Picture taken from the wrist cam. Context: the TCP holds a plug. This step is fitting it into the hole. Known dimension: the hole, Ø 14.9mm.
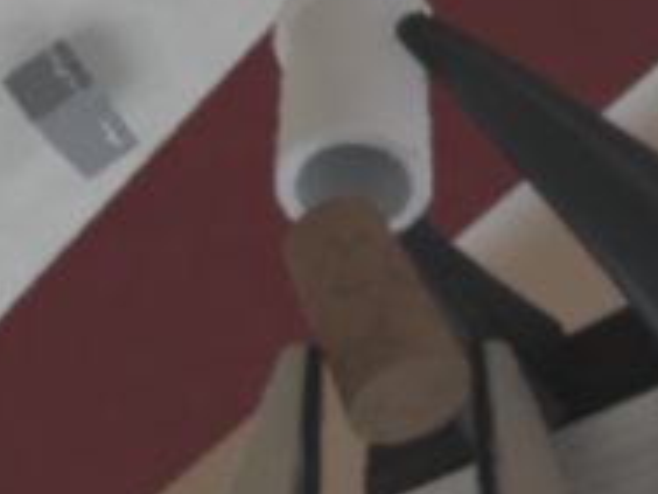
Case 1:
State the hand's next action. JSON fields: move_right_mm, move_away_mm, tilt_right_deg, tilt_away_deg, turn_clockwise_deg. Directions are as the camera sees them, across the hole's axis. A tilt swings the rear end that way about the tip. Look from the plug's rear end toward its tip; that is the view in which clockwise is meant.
{"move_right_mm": 2.3, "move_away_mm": -2.4, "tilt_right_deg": -19, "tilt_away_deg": 1, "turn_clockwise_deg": 0}
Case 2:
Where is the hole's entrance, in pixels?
(353,188)
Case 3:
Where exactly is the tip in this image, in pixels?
(334,237)
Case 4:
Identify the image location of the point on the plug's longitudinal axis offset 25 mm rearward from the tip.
(405,387)
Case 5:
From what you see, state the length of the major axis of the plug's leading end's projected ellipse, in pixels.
106 px
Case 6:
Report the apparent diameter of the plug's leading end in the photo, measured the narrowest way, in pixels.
73 px
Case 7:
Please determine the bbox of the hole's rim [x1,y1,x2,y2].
[294, 143, 412, 230]
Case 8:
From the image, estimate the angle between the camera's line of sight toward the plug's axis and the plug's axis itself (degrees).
47°
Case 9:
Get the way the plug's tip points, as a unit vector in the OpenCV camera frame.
[-0.35, -0.75, 0.56]
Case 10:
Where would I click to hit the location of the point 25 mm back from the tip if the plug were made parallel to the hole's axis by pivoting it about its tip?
(331,400)
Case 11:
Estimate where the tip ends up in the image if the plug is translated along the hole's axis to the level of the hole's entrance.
(335,202)
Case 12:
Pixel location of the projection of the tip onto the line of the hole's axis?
(353,223)
